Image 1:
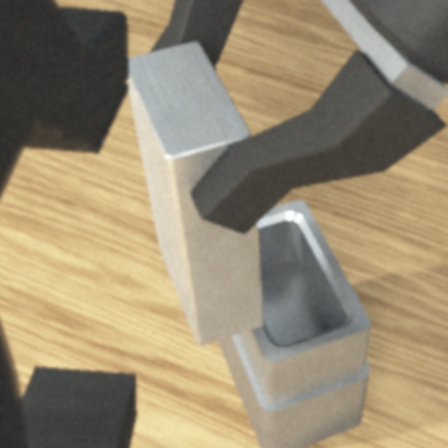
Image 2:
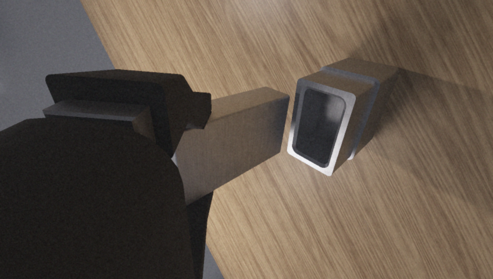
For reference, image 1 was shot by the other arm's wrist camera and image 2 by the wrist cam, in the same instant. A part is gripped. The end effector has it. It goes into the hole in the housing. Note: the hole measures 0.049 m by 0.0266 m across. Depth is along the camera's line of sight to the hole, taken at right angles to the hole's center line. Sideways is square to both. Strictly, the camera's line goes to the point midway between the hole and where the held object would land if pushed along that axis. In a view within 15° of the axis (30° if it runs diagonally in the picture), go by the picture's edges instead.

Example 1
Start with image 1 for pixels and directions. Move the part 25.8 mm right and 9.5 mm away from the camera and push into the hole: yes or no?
No. Swing the part's rear end 4° towards the camera, pivoting on its tip. Then make that move, and push it straight in.
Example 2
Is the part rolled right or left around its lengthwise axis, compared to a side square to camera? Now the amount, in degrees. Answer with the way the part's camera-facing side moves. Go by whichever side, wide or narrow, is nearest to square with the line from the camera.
right, 12°
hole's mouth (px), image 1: (286, 275)
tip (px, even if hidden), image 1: (209, 284)
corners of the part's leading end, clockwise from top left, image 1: (160, 247), (219, 229), (264, 324), (199, 346)
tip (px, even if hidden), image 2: (272, 120)
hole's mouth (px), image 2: (314, 129)
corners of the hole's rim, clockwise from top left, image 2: (303, 87), (344, 101), (325, 167), (293, 149)
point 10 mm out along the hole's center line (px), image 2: (306, 135)
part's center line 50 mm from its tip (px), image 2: (214, 144)
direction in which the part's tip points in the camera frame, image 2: [0.72, -0.32, 0.62]
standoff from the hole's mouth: 10.2 mm
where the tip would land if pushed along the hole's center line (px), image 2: (281, 116)
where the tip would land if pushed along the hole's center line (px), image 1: (211, 302)
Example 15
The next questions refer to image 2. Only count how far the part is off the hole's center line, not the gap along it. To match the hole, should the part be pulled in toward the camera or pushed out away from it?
Pulled in
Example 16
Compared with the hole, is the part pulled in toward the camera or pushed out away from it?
Pushed out
